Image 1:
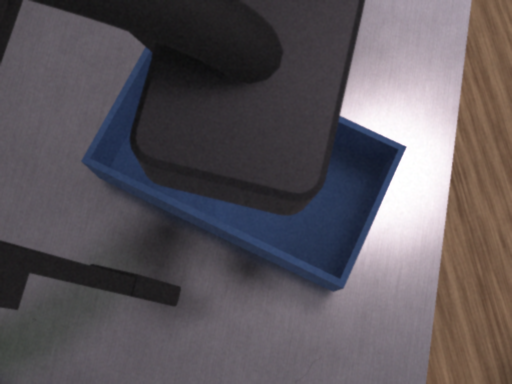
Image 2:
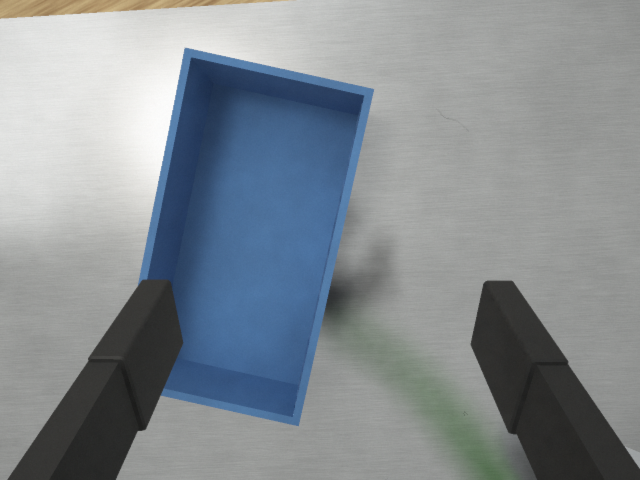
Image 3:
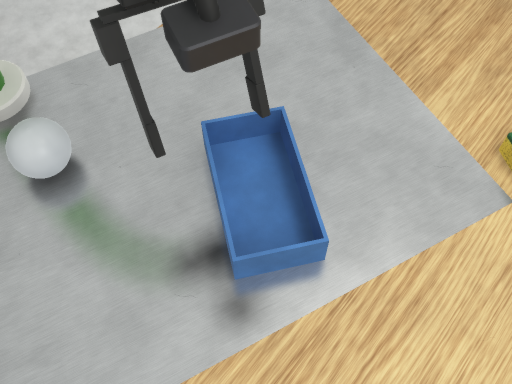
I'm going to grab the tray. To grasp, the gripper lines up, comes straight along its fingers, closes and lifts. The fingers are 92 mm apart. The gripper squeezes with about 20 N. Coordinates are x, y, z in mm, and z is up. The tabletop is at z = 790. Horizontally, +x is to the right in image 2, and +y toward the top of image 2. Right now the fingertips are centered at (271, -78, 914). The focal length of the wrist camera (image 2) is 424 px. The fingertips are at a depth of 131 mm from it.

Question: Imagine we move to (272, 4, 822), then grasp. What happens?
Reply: It's held firmly, and lifts cleanly.

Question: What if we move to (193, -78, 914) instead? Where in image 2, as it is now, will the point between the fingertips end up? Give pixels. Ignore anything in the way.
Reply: (76, 312)

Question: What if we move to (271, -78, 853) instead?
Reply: (327, 282)

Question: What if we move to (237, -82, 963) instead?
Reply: (152, 387)

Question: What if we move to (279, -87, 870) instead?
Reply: (346, 310)

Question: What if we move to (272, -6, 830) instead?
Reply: (329, 130)

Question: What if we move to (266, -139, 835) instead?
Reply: (317, 396)

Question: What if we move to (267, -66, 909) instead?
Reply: (315, 273)
